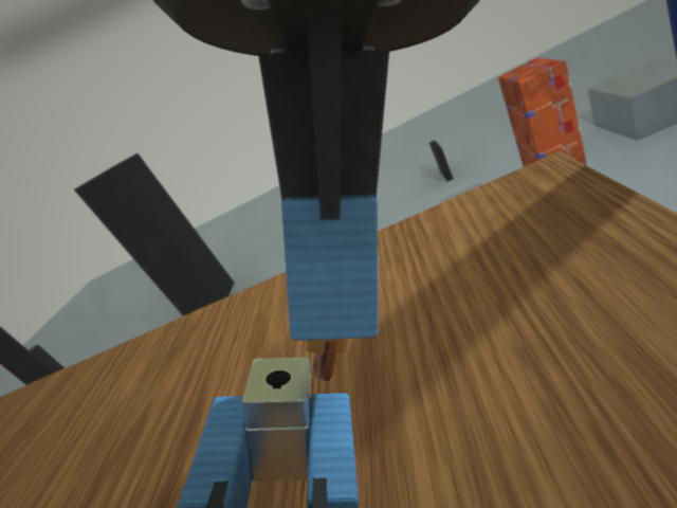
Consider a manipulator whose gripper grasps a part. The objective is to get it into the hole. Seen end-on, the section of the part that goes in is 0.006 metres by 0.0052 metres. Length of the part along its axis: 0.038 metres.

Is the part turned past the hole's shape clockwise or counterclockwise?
counterclockwise

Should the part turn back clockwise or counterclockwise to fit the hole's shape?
clockwise

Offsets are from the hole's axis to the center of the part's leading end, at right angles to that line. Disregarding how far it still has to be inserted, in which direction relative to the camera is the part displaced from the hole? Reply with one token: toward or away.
toward

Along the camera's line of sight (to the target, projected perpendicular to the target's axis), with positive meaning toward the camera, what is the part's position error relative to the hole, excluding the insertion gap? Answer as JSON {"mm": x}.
{"mm": 1.4}

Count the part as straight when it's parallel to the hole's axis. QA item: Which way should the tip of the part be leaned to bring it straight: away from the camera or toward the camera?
The tip should be leaned 10° away from the camera.

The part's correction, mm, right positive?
-10.4 mm

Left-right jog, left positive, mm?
10.4 mm

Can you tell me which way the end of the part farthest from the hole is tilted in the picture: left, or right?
Right

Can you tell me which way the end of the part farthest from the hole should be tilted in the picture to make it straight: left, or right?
Left

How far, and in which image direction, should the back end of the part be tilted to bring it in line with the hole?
11° to the left
